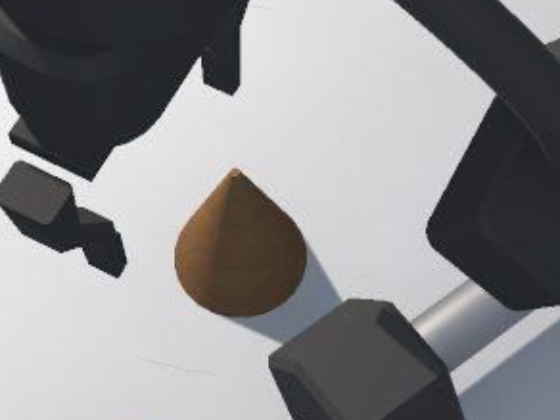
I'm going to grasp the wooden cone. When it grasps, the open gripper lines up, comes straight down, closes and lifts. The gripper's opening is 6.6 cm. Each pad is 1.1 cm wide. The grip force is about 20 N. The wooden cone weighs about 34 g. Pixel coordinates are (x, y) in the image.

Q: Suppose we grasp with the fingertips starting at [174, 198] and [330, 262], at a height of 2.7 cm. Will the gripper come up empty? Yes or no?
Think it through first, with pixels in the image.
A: Way in: clear.
The fingers overlap it by 4.3 cm from their tips.
Width at the pads: 3.4 cm
Once gripped, the pads press on it about 20° from head-on.
Weight: about 34 g
Center of mass: [239, 236], 0.1 cm horizontally from the middle of where it's gripped
The pads can hold that.
Answer: No
